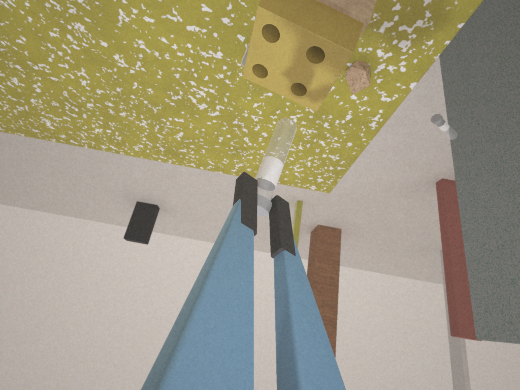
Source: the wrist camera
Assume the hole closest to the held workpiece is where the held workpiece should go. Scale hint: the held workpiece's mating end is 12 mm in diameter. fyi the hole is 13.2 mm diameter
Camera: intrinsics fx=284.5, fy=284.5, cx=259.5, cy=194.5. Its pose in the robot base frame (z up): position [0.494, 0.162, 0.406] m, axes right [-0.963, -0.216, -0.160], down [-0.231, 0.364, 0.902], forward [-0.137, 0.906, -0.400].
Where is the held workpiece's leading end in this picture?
(287, 124)
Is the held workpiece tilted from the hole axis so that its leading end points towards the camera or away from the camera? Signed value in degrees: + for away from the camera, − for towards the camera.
-1
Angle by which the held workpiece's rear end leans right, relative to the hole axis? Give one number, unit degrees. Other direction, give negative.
2
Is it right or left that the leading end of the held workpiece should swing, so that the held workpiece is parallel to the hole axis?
right
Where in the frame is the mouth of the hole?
(315, 55)
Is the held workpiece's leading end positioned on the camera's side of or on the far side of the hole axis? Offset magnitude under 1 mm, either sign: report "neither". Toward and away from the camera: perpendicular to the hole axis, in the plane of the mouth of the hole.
neither
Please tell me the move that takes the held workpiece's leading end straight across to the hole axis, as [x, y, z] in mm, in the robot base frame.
[0.9, 0.0, -0.2]
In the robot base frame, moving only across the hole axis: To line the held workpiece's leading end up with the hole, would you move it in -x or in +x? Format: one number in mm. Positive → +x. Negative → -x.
0.9
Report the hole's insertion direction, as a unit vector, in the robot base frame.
[-0.20, 0.00, -0.98]
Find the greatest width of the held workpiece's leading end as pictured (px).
18 px
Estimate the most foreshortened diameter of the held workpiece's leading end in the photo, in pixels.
12 px
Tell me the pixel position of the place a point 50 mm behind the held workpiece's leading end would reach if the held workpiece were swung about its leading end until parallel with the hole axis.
(257, 194)
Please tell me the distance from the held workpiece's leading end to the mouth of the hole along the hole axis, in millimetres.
64.0 mm
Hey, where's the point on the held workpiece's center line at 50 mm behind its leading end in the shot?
(260, 196)
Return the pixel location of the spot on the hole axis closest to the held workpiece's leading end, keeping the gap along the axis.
(286, 123)
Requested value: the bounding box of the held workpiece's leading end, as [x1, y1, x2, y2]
[279, 117, 296, 130]
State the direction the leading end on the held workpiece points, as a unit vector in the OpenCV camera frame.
[0.32, -0.85, 0.41]
